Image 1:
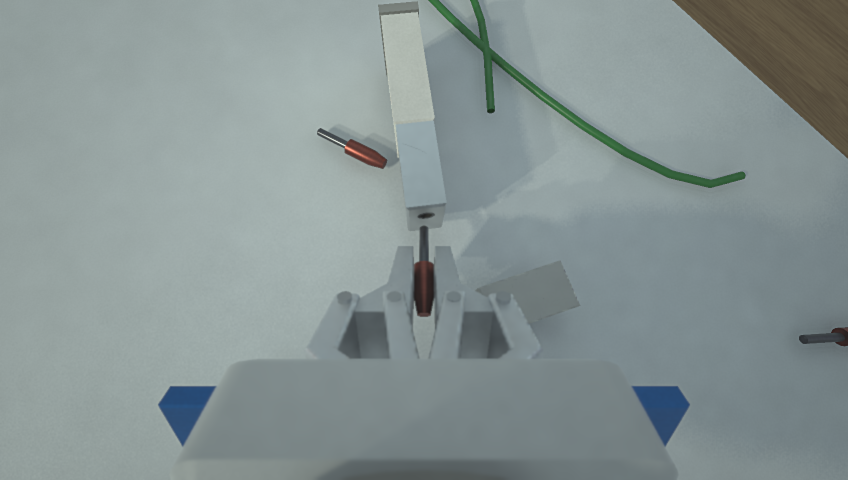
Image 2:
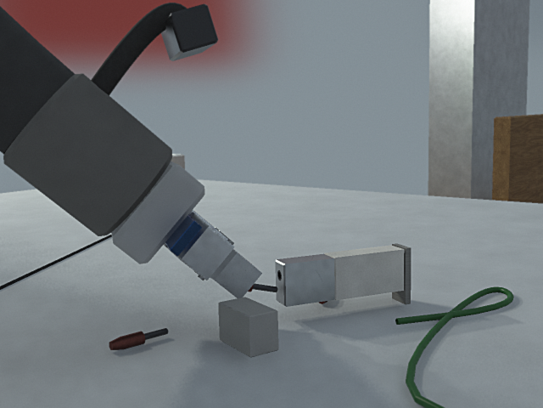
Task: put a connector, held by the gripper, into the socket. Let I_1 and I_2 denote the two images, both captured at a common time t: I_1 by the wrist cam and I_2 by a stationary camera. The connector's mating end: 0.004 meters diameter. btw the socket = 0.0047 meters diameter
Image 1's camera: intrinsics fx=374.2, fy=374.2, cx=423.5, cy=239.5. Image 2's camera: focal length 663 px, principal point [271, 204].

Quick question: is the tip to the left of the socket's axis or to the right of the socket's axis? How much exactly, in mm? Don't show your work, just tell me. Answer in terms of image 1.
Left, 1.6 mm

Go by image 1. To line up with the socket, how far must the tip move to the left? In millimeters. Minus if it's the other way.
-1.6

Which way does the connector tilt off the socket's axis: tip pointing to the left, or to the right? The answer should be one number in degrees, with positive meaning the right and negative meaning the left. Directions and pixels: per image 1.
7

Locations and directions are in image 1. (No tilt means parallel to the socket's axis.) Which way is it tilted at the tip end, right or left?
right

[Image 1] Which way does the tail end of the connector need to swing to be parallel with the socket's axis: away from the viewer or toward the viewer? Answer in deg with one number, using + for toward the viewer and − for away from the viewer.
-14

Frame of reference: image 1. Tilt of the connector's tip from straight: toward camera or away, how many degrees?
Away, 14°

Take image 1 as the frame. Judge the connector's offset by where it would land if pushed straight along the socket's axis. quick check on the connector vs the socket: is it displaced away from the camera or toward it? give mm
away from the camera, 9.8 mm

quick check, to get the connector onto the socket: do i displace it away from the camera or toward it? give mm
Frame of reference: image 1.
toward the camera, 9.8 mm
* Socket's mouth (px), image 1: [426, 215]
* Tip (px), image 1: [423, 227]
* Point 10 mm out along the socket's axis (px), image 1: [429, 239]
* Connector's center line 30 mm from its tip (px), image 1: [423, 292]
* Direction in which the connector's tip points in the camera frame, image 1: [0.00, -0.87, 0.49]
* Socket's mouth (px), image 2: [279, 275]
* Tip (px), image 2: [277, 289]
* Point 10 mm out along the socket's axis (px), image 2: [265, 277]
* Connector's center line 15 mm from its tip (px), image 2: [255, 286]
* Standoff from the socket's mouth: 1.6 mm
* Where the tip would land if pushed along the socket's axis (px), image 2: [279, 289]
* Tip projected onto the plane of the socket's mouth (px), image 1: [423, 223]
